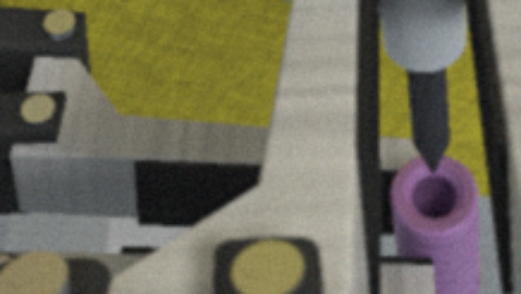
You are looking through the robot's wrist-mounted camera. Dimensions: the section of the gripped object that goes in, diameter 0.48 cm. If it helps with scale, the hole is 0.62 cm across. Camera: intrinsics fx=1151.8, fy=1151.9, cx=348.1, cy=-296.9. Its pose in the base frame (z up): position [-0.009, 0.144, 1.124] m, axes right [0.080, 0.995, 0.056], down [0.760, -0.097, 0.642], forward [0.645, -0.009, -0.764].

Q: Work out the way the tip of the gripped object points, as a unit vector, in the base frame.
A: [1.00, 0.00, 0.07]
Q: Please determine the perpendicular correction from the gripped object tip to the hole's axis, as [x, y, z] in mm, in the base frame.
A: [0.1, 0.0, -1.4]
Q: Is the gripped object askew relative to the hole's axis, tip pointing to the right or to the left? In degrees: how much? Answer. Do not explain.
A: 0°
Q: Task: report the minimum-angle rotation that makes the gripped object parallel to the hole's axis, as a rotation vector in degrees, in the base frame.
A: [0, 0, 0]
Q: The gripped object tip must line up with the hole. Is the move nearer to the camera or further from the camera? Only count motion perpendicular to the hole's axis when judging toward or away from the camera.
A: further
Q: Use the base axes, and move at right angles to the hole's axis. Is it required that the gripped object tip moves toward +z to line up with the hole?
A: no
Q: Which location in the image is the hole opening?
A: (434, 192)
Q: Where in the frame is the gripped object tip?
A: (433, 170)
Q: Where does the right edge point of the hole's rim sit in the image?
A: (457, 190)
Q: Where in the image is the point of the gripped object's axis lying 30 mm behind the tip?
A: (423, 21)
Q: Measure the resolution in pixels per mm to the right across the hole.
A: 7.5
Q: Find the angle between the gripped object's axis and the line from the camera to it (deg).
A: 31°
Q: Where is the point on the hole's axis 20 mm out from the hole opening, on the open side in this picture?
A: (427, 101)
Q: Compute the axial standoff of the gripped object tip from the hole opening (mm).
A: 7.3 mm
